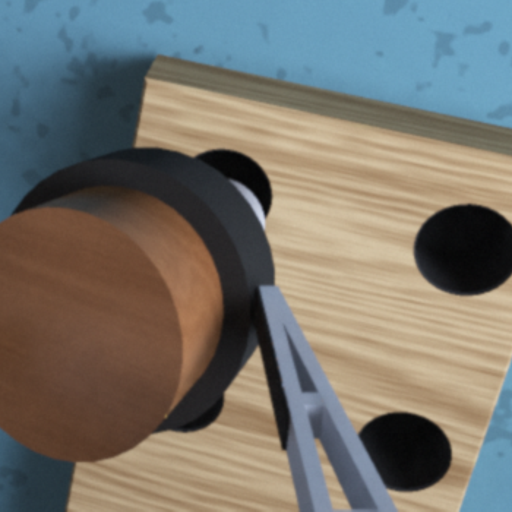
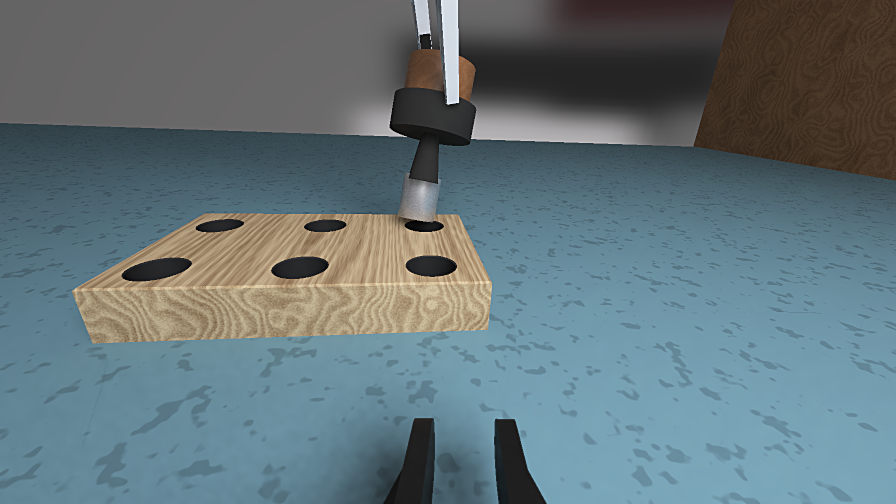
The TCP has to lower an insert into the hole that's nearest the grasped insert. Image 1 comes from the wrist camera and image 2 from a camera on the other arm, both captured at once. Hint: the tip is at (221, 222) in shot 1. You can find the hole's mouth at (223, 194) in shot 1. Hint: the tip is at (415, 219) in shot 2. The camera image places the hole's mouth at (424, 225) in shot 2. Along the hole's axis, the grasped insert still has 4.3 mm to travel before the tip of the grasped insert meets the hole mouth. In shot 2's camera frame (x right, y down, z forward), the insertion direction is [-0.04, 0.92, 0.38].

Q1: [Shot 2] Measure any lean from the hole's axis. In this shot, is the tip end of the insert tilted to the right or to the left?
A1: It's tilted to the left.
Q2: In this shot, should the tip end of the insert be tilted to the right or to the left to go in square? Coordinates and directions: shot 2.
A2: It should be tilted to the right.
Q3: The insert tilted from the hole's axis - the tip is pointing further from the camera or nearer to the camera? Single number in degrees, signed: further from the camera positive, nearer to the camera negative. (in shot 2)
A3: -15
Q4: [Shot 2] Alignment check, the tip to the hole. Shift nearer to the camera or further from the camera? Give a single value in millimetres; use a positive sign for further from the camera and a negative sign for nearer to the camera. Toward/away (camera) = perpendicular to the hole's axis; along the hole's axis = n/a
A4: 1
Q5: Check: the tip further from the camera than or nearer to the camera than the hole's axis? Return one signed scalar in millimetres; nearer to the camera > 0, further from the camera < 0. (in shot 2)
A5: 1
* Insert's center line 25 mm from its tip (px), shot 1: (189, 244)
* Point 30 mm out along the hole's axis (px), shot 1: (213, 249)
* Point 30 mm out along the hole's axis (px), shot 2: (425, 175)
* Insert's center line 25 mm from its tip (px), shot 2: (422, 177)
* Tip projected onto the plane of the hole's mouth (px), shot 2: (415, 226)
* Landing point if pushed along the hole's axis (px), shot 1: (222, 214)
